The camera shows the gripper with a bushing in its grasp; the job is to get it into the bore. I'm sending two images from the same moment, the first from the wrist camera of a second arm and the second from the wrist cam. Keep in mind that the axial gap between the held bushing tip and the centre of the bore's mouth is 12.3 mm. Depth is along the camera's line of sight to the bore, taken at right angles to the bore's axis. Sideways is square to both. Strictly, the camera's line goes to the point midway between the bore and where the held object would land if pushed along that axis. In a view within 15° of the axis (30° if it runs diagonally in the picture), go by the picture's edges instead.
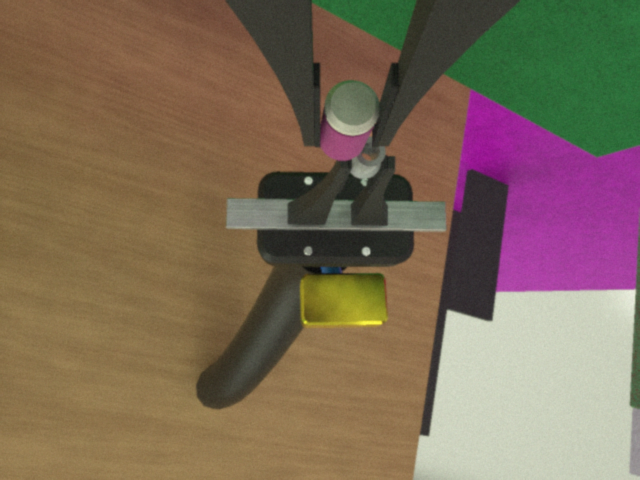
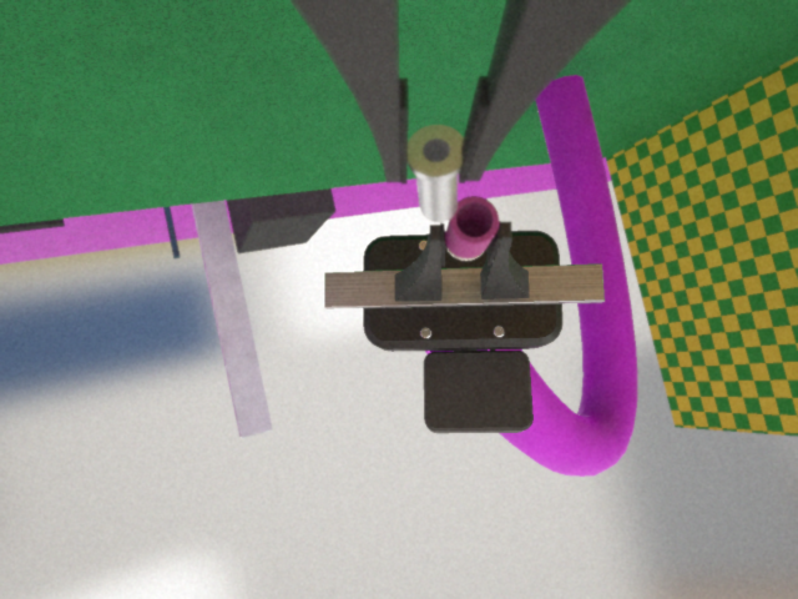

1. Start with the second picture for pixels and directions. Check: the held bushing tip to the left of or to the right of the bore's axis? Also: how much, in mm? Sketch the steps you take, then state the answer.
Tip at [438, 205], bore at [474, 219]
Gap along the axis ≈ 12.3 mm
Pushed straight in, it lands at [435, 218]
Its miss has a component of 37.2 px to the left
Scale that way ≈ 3.53 px/mm
Offset = 37.2 / 3.53 = 10.5 mm
Answer: 10.5 mm left
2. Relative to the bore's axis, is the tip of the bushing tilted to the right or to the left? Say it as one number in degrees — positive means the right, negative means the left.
7
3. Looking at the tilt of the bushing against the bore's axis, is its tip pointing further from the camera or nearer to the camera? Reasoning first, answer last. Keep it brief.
Tip at [438, 205]
20 mm back along its center line: [436, 164]
If it were straight, that would be at [443, 179]
The difference has a component of 12.5 px further from the camera
At about 4.2 px/mm, that's 12.5 / 4.2 = 3.0 mm
Its back end leans asin(3.0 / 20) = 9° that way, so its tip points nearer to the camera
Answer: Nearer
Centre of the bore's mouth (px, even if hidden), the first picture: [341, 138]
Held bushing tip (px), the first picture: [370, 151]
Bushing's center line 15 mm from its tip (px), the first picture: [366, 157]
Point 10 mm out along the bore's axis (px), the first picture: [338, 149]
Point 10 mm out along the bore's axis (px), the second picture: [479, 209]
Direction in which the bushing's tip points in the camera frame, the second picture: [0.08, 0.32, 0.95]
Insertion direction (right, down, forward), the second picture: [0.01, 0.14, 0.99]
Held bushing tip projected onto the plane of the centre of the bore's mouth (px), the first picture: [378, 138]
